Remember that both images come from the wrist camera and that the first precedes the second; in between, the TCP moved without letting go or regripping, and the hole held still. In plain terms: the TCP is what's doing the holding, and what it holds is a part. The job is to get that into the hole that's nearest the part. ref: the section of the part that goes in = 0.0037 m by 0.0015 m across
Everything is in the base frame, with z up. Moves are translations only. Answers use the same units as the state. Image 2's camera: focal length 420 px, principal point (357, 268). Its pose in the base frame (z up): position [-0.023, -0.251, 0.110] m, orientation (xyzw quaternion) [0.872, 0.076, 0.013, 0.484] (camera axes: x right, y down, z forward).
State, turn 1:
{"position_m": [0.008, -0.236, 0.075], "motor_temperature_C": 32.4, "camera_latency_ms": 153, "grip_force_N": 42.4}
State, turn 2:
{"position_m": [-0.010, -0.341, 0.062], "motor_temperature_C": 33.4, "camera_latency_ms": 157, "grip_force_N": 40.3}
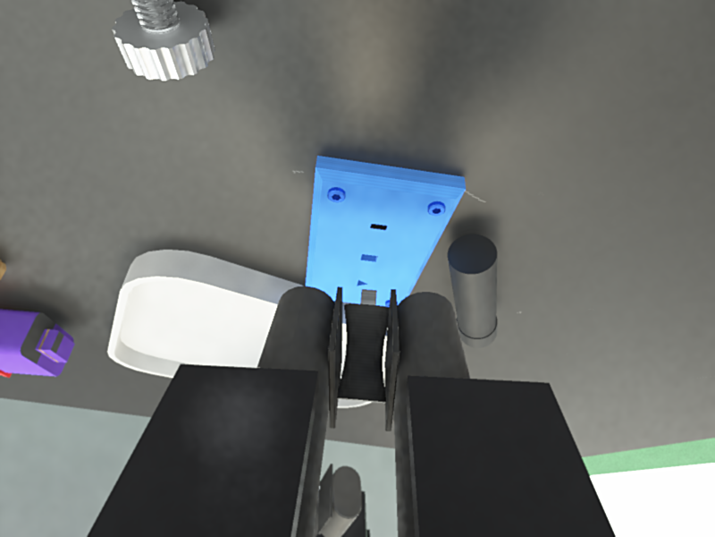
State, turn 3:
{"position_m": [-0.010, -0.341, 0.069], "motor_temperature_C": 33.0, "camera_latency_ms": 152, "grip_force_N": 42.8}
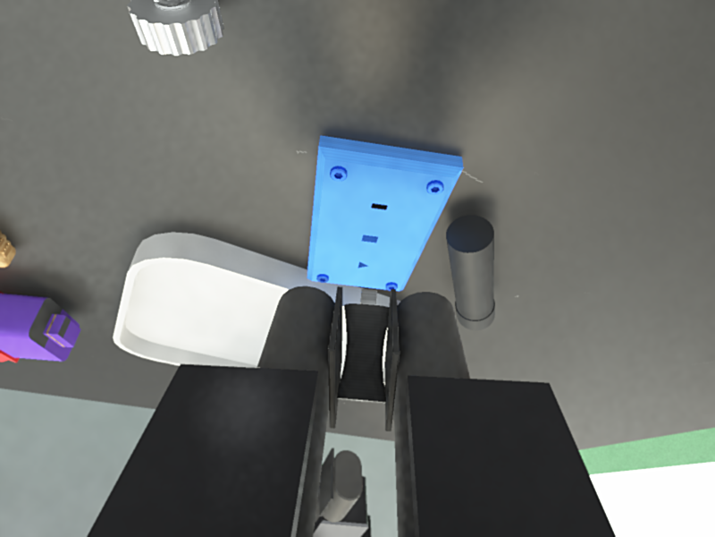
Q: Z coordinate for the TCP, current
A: 0.069
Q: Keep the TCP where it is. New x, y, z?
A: [-0.010, -0.341, 0.069]
